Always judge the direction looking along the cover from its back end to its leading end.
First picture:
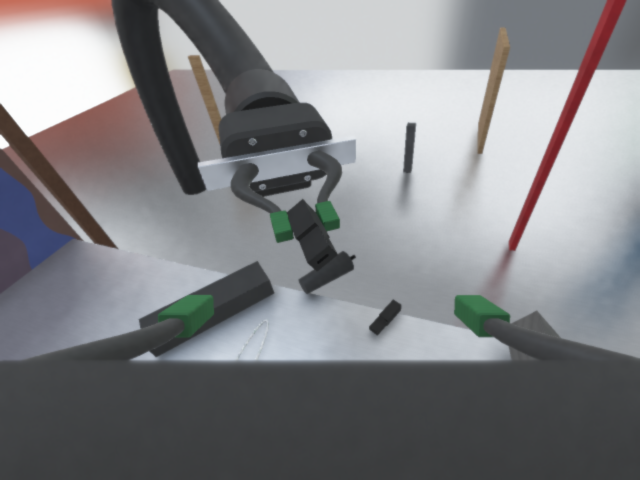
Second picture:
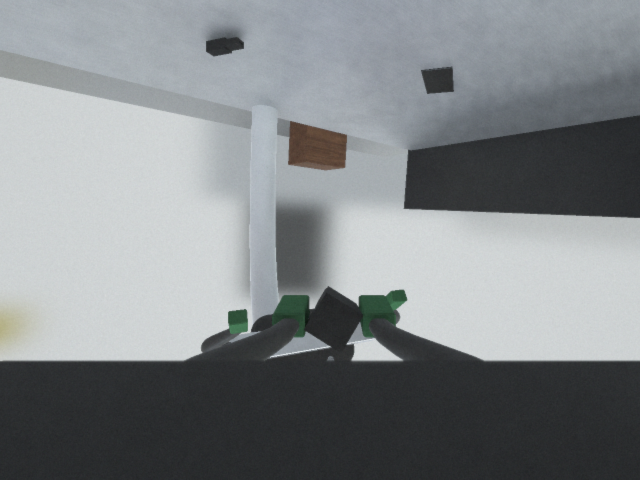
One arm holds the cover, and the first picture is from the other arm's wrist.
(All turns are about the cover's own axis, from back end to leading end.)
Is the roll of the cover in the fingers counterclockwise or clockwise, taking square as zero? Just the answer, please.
Clockwise
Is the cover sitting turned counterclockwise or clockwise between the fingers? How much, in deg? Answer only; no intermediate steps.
31 degrees clockwise
